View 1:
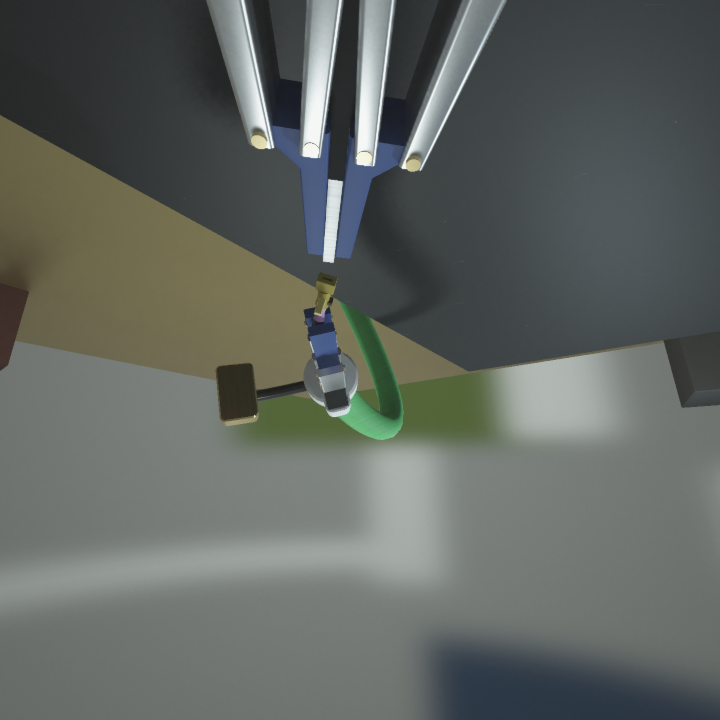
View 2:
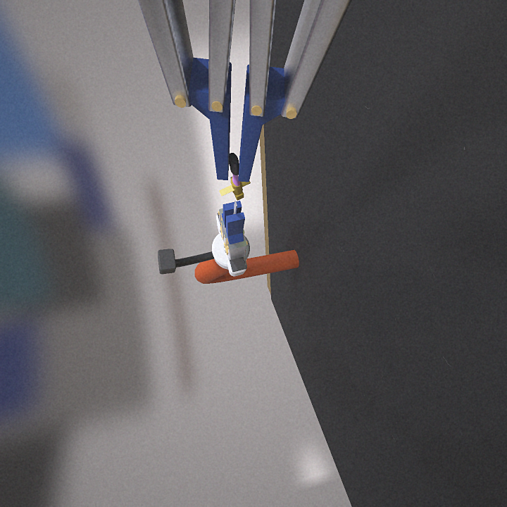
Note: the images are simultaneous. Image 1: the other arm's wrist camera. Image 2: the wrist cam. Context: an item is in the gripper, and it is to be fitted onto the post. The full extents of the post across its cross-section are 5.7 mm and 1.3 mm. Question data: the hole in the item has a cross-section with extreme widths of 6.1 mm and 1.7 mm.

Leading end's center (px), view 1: [327, 279]
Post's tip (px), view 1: [328, 261]
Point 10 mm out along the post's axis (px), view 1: [327, 270]
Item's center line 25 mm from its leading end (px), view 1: [322, 301]
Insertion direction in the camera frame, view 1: [0.13, -0.28, -0.95]
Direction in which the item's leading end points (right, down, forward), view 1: [0.20, -0.38, -0.90]
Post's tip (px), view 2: [235, 203]
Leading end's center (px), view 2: [237, 193]
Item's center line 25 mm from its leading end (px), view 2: [236, 182]
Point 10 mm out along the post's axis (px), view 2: [236, 199]
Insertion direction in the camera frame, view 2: [-0.10, 0.19, 0.98]
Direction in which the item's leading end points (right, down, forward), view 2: [-0.01, 0.09, 1.00]
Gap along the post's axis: 2.08 cm
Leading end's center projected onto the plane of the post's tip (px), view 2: [236, 202]
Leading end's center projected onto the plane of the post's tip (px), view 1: [329, 259]

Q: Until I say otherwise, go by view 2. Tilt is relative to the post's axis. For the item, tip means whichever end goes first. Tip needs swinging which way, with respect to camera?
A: Toward the camera.

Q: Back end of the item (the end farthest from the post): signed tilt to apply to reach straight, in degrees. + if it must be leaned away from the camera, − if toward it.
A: 6°

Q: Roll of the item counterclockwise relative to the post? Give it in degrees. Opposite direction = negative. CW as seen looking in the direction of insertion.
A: 11

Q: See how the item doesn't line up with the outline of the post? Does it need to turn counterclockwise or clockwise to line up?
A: clockwise

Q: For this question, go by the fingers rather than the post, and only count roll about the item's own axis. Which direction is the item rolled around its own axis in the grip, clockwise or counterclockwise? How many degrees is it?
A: 28° counterclockwise

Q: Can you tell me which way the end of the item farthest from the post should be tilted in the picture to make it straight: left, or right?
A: Right

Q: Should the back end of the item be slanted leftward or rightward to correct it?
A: It should be slanted rightward.

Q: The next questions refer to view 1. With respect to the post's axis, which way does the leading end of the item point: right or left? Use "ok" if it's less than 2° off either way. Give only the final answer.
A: Right

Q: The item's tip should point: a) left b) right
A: a
